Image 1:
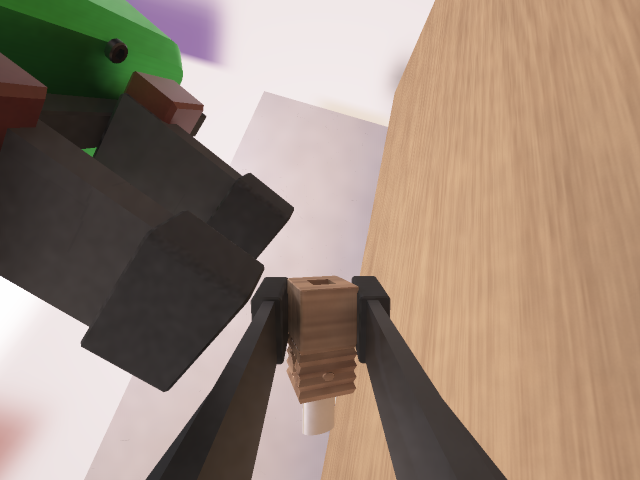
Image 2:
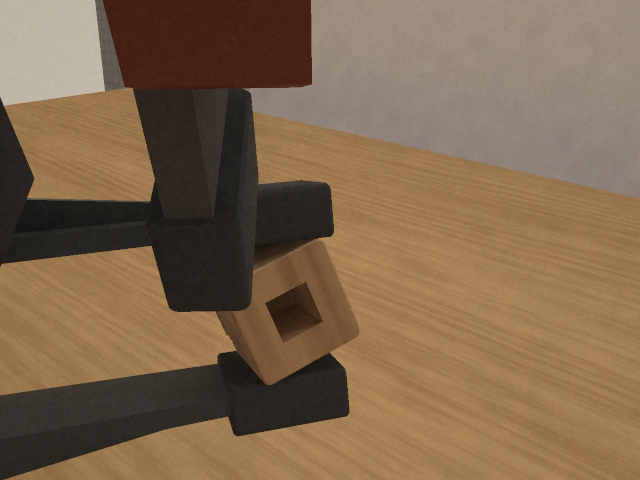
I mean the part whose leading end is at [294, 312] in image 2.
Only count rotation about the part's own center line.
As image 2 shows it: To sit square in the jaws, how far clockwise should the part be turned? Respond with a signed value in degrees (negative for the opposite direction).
19
